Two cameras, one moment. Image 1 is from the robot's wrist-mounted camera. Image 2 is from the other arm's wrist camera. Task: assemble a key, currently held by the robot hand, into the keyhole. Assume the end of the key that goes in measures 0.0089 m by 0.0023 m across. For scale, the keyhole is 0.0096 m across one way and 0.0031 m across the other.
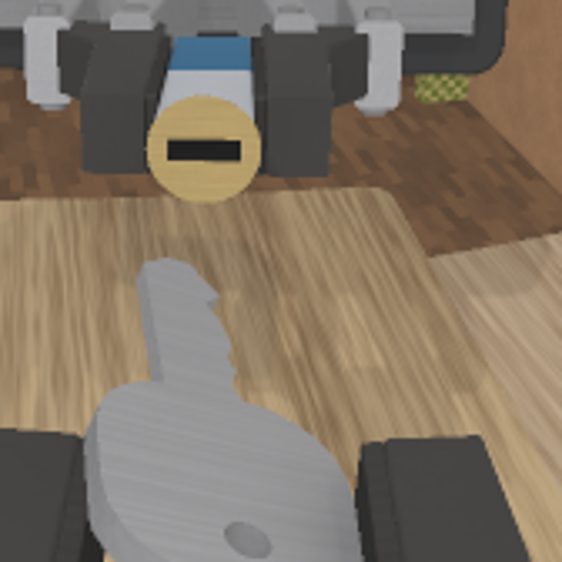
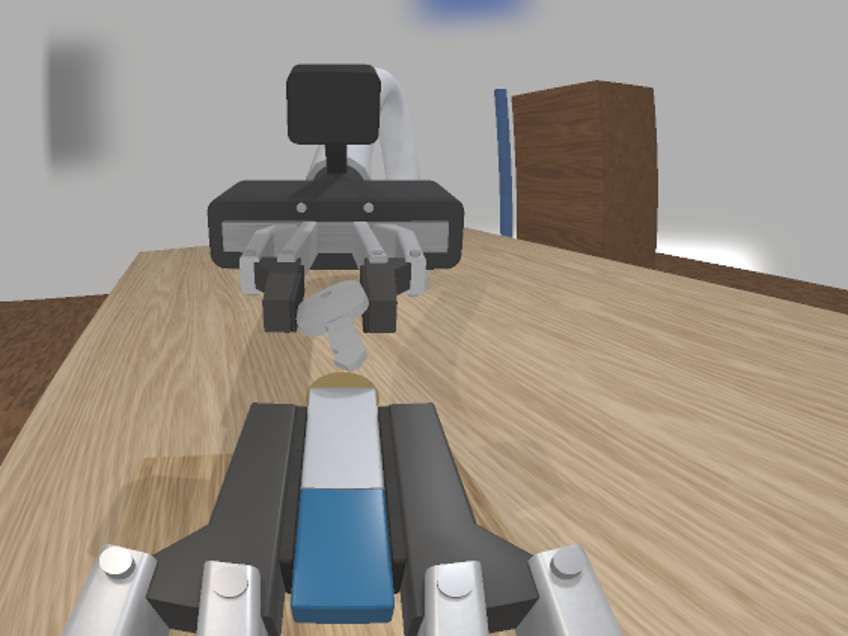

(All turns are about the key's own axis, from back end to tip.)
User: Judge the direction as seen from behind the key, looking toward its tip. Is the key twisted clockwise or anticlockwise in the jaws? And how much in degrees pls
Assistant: clockwise, 23.7°
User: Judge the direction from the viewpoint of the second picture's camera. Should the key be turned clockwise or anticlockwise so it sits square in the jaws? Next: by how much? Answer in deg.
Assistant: clockwise, 23.7°
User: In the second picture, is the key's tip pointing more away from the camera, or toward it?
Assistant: toward
